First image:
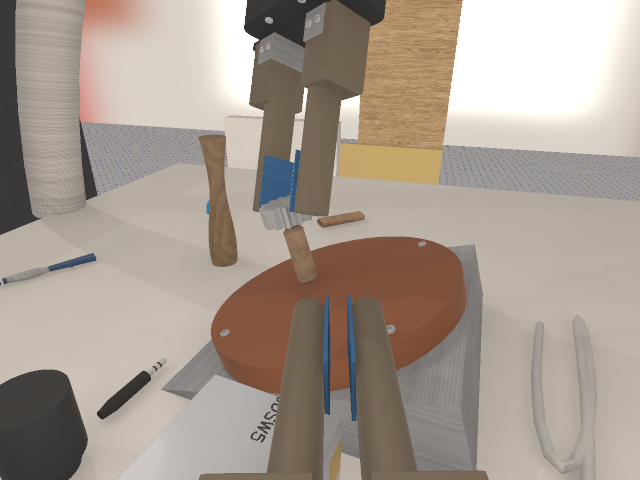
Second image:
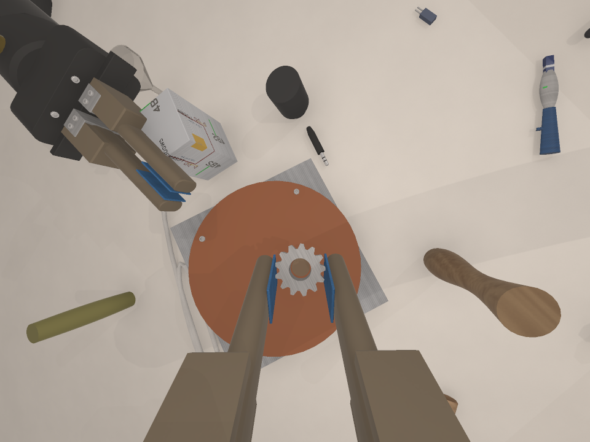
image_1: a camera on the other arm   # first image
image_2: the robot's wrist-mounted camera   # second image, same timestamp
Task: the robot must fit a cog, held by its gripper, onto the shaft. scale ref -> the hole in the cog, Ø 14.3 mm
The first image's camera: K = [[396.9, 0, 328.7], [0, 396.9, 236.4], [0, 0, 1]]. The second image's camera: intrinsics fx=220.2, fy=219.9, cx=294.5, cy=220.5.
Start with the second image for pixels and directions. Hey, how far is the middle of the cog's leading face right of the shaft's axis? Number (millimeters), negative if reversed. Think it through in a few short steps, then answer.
Leading end at (300, 267), shaft at (300, 267)
Gap along the axis ≈ 4.3 mm
Pushed straight on, it lands at (300, 267)
Its miss has a component of 0.1 px left
Scale that way ≈ 1.4 px/mm
Offset = 0.1 / 1.4 = 0.1 mm
So: -0.1

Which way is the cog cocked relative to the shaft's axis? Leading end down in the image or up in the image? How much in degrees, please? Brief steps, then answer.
Leading end at (300, 267)
10 mm back along its center line: (300, 269)
If it were straight, that would be at (300, 269)
The difference has a component of 0.0 px down in the image
At about 1.57 px/mm, that's 0.0 / 1.57 = 0.0 mm
Its back end leans asin(0.0 / 10) = 0° that way
So: 0 degrees
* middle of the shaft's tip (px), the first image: (292, 227)
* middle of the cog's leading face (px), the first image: (290, 220)
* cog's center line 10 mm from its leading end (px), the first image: (286, 205)
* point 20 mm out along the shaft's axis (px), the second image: (300, 270)
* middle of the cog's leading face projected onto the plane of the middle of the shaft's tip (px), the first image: (292, 227)
